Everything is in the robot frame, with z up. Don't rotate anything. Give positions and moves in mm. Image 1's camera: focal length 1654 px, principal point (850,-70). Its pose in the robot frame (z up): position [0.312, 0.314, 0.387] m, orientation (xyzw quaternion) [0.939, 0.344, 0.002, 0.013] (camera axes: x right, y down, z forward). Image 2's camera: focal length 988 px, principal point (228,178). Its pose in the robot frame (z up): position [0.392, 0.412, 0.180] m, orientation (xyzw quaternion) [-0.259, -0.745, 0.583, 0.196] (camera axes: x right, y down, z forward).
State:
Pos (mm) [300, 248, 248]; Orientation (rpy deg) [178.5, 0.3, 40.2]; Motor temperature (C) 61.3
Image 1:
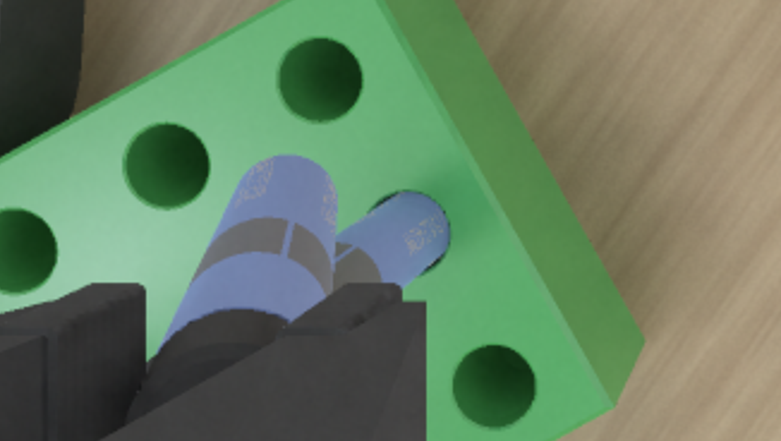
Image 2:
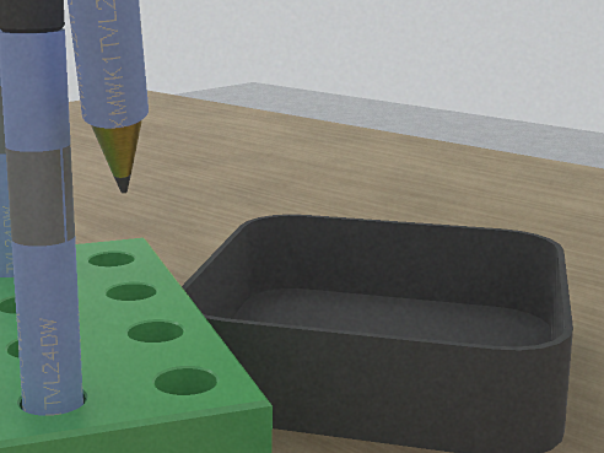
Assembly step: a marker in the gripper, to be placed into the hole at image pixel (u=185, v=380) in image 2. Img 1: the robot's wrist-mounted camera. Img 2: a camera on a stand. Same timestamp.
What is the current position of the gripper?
[300, 248, 248]
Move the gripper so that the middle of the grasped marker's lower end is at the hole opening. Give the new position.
[283, 248, 195]
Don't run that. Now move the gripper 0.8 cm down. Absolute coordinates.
[300, 248, 240]
